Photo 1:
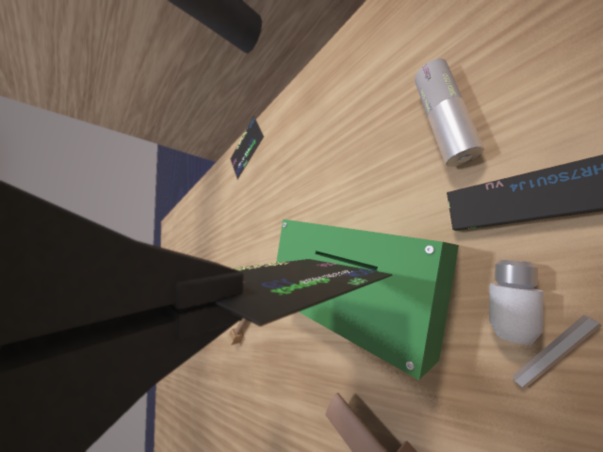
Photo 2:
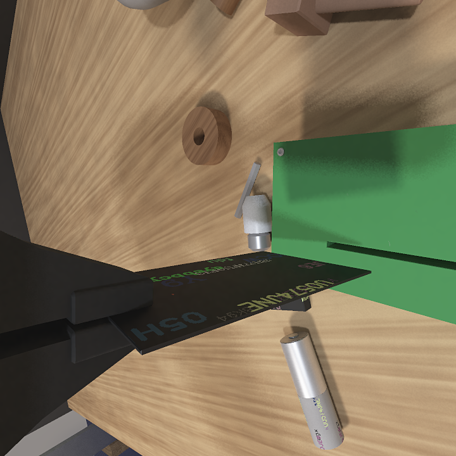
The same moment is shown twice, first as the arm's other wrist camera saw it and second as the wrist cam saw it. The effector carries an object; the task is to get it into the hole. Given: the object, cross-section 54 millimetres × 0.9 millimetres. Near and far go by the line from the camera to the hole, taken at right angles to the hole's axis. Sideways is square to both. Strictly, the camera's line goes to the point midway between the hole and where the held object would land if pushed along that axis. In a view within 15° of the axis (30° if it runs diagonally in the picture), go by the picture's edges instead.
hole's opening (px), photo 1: (342, 259)
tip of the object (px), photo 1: (345, 266)
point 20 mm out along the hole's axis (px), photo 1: (324, 259)
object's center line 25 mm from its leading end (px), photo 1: (320, 271)
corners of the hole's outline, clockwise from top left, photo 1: (315, 250), (377, 266), (376, 271), (314, 254)
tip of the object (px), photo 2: (308, 260)
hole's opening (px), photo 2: (386, 254)
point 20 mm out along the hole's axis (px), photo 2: (371, 264)
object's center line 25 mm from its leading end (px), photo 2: (269, 269)
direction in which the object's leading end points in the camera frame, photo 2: [0.77, -0.06, 0.63]
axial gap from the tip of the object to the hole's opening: 28.3 mm
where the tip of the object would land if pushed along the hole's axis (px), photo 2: (336, 248)
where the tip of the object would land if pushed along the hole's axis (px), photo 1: (370, 265)
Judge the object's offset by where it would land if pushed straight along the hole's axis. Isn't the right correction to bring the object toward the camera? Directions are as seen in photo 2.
Yes
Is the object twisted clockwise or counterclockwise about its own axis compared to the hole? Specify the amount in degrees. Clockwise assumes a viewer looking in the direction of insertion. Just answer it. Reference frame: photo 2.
3.7° counterclockwise
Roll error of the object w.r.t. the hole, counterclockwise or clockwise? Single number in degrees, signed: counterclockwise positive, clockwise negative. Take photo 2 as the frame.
+3.7
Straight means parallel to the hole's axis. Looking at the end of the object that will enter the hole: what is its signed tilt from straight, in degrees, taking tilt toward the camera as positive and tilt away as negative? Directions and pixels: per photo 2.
3.3°
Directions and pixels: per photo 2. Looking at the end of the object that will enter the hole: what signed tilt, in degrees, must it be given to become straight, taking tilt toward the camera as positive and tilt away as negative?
-3.3°
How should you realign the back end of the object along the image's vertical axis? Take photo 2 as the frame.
Tilt it down
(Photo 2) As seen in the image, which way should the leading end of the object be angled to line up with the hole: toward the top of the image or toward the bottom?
top
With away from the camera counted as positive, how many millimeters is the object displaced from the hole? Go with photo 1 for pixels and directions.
-22.7 mm
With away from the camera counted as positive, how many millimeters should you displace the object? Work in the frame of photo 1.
22.7 mm
